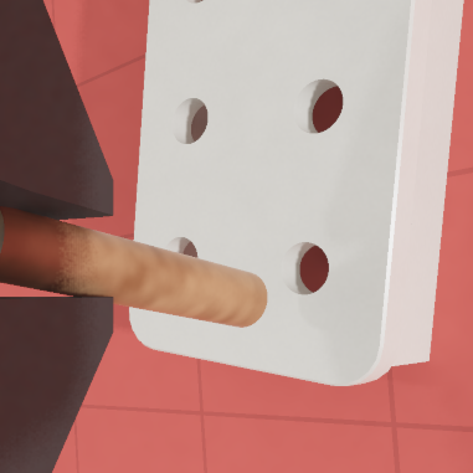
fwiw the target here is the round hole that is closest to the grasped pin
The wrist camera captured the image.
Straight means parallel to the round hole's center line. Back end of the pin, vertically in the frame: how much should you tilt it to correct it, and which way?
8°, down

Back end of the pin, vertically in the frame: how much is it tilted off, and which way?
8°, up

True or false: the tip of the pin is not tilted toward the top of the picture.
True

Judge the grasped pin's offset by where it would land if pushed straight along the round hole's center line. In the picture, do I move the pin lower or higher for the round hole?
Move it higher in the picture.

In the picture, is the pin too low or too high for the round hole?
It's too low in the picture.
